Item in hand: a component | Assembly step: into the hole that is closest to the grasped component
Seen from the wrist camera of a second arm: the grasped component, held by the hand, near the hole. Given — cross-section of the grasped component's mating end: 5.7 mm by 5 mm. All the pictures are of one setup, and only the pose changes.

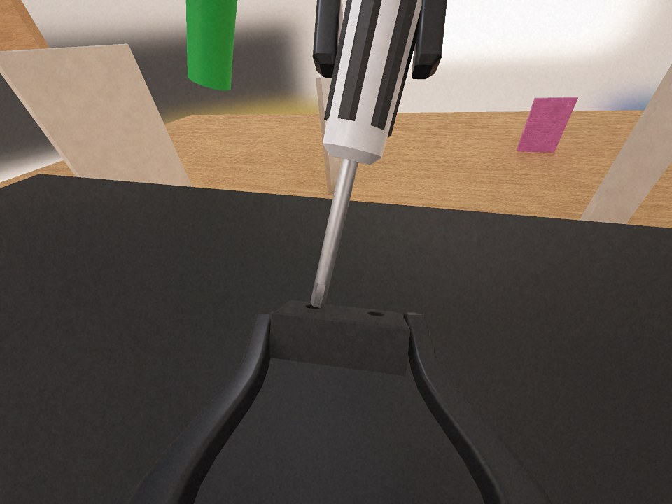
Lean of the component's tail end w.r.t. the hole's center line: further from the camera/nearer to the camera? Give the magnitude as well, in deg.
Nearer, 16°
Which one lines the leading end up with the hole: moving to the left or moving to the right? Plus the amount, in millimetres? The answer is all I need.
Left, 1.4 mm
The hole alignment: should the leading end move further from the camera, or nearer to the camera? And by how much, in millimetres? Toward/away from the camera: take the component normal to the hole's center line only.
Further, 0.3 mm
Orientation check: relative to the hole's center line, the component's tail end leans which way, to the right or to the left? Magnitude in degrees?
Right, 7°

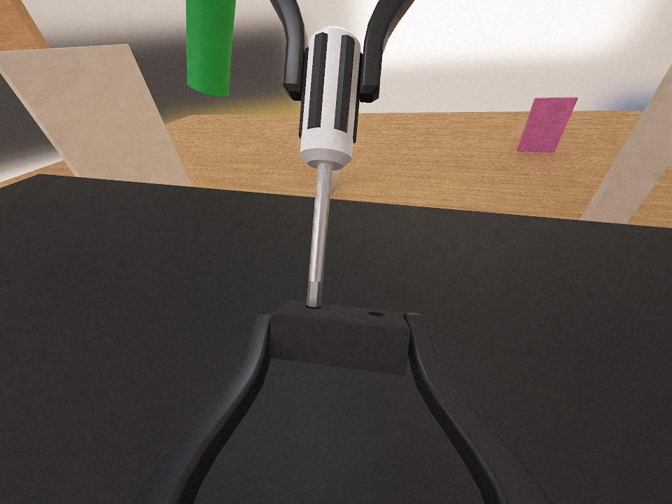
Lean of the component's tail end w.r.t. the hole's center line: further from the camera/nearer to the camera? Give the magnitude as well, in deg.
0°
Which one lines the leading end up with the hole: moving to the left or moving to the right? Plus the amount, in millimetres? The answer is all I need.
0.0 mm
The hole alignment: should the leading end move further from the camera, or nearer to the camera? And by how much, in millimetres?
0.0 mm
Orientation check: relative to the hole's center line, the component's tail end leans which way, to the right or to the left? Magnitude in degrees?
0°

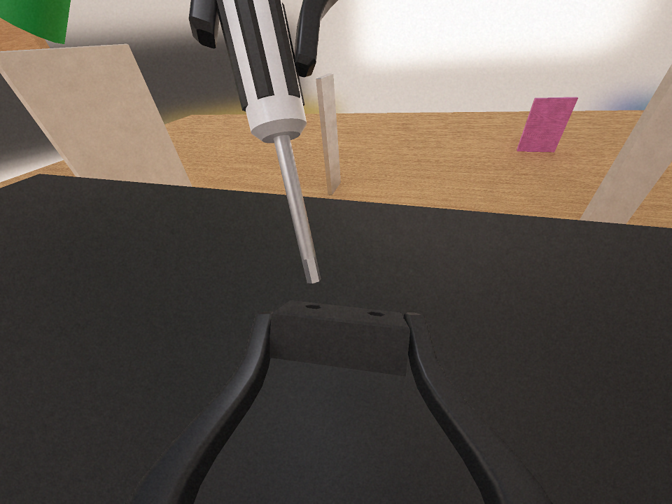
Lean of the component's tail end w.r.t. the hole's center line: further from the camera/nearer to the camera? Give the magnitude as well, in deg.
Nearer, 8°
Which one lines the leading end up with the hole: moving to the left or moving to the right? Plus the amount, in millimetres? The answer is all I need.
Right, 0.5 mm
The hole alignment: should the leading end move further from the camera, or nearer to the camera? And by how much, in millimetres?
Nearer, 1.5 mm
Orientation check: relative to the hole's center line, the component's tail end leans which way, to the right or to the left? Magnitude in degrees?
Left, 17°

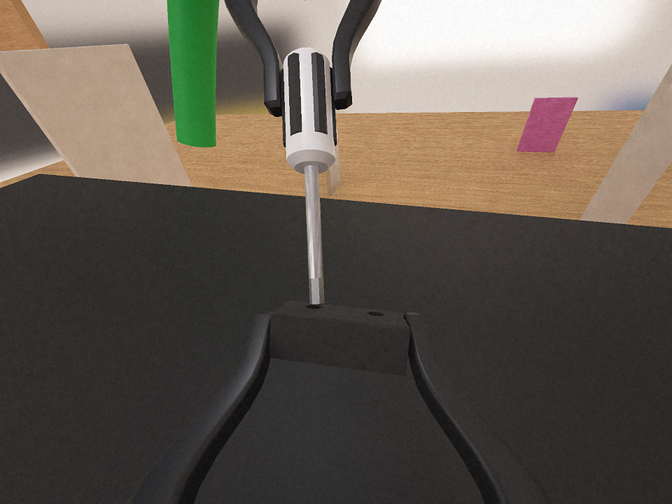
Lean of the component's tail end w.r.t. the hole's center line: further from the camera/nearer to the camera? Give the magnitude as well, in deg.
Further, 8°
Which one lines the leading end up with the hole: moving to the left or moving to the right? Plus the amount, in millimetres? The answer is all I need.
Left, 1.3 mm
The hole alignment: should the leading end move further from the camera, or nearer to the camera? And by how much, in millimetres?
Further, 0.9 mm
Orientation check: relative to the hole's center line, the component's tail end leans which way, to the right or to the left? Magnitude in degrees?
Left, 7°

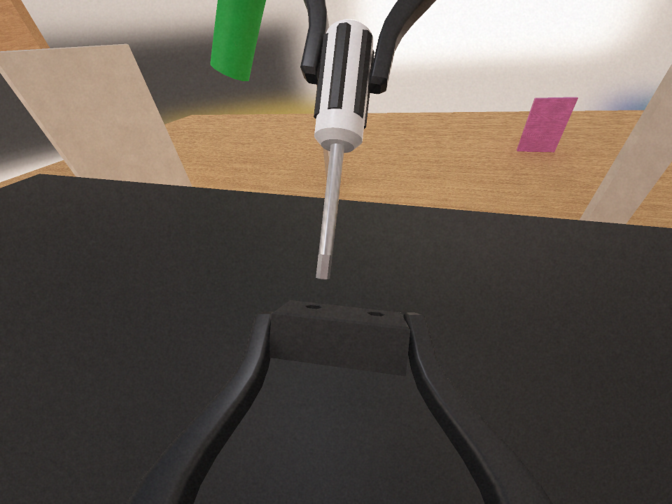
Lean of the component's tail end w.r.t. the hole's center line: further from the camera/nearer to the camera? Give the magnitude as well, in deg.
Further, 2°
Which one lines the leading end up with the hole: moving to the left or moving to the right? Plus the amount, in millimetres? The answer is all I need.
Left, 2.7 mm
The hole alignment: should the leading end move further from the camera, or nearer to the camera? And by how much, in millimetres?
Nearer, 4.9 mm
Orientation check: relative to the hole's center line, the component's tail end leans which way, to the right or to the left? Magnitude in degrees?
Right, 2°

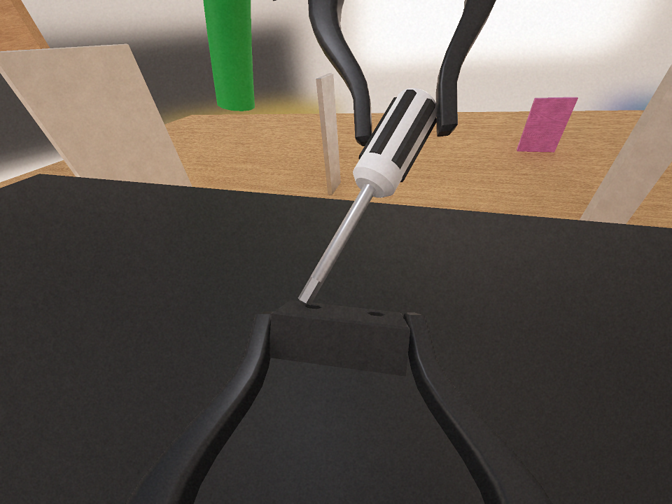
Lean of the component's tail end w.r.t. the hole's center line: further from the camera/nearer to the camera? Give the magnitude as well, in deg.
Further, 9°
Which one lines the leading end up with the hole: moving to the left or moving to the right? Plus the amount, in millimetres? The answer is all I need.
Right, 3.9 mm
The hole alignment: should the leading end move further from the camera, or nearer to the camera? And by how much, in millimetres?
Nearer, 0.9 mm
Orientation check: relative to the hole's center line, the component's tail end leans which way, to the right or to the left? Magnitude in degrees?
Right, 26°

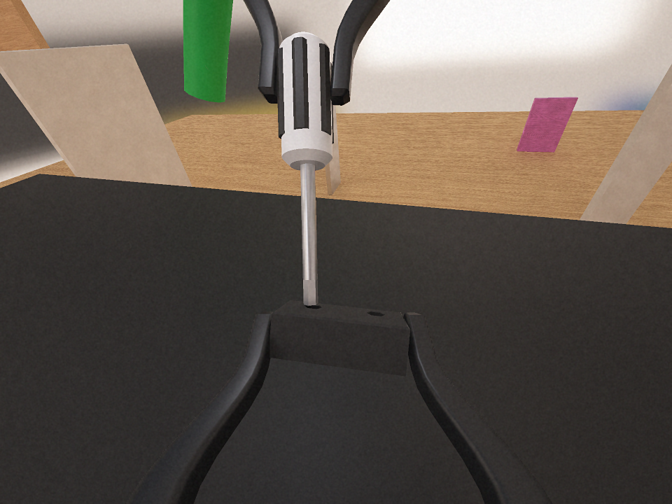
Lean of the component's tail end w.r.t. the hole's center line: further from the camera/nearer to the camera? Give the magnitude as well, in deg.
Further, 2°
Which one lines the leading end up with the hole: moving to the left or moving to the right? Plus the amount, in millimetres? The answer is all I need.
Right, 1.1 mm
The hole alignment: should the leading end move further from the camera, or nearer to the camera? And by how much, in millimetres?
Nearer, 0.8 mm
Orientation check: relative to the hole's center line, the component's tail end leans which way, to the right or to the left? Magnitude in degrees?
Left, 6°

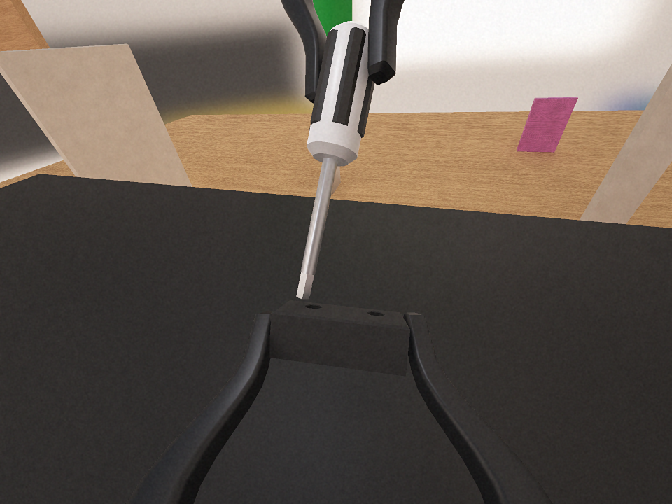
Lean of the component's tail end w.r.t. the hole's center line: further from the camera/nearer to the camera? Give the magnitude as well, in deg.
Nearer, 1°
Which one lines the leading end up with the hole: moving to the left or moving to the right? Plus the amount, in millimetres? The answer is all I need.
Right, 4.4 mm
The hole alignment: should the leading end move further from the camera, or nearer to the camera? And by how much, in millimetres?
Nearer, 1.1 mm
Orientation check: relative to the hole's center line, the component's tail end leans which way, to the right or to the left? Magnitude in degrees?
Right, 7°
